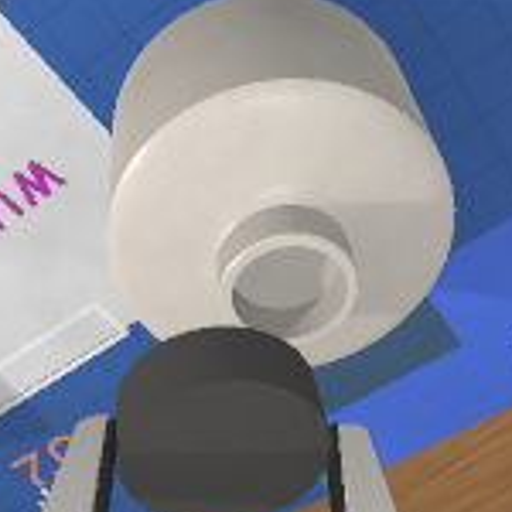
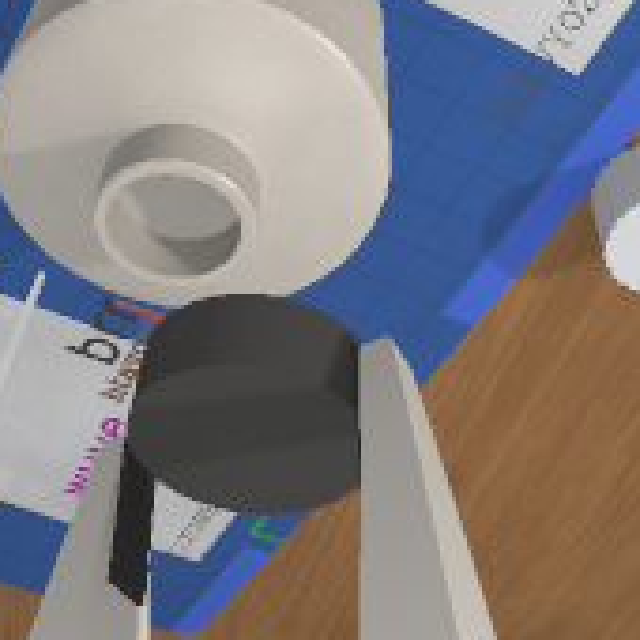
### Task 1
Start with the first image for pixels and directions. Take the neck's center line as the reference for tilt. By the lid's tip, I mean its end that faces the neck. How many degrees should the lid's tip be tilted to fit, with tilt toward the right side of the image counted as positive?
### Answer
2.9°
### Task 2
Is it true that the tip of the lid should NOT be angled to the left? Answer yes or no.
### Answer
yes
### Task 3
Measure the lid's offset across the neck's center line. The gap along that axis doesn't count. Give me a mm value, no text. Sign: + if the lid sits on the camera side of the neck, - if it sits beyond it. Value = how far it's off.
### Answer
8
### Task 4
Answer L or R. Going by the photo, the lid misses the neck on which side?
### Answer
L
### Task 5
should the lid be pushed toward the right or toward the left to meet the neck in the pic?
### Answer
toward the right
